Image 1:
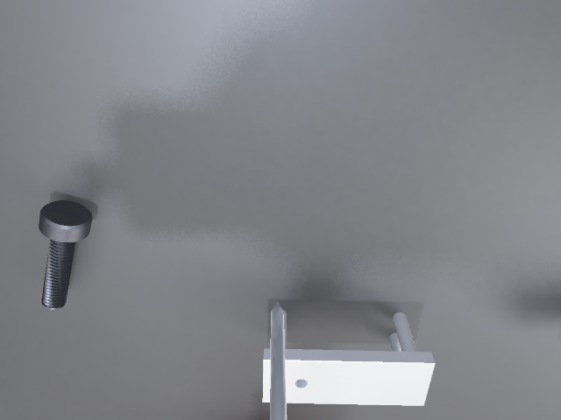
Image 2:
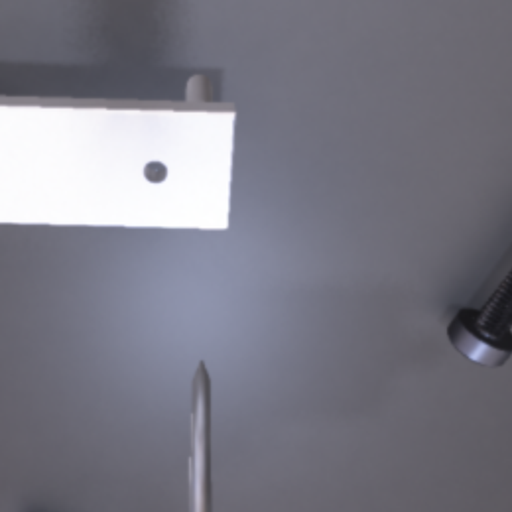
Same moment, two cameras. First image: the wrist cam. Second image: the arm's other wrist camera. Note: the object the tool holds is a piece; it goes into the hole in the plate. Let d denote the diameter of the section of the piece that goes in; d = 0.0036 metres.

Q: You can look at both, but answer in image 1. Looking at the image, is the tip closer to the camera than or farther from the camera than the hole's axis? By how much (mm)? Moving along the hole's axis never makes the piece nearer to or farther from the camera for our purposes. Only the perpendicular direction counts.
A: Closer, 39.0 mm
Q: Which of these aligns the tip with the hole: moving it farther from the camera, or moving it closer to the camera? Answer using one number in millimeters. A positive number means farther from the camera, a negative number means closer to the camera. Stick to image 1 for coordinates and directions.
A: 39.0
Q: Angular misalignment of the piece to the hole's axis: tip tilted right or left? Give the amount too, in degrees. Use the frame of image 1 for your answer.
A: Left, 0.9°
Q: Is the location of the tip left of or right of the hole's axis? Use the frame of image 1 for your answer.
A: Left
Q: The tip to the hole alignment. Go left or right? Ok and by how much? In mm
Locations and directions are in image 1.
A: Right, 6.9 mm
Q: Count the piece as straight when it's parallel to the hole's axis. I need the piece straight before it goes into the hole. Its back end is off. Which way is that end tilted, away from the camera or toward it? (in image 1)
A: Toward the camera.
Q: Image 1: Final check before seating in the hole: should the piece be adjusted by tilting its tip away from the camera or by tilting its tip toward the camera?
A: It should be adjusted by tilting its tip 6.8° toward the camera.
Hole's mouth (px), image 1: [301, 383]
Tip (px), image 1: [277, 302]
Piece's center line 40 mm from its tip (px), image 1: [278, 408]
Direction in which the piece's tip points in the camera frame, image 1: [-0.01, -0.41, 0.91]
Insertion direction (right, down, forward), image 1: [0.00, -0.51, 0.86]
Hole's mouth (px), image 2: [155, 172]
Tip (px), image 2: [201, 360]
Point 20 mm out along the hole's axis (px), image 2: [148, 233]
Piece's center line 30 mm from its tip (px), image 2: [200, 495]
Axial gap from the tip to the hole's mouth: 3.6 mm
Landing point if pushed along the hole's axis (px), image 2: [201, 349]
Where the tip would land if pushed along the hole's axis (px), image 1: [277, 293]
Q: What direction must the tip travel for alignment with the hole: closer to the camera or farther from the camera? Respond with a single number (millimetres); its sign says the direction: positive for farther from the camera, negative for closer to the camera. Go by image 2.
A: -38.4
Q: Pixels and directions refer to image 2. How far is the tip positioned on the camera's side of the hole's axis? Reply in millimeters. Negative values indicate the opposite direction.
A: -38.4
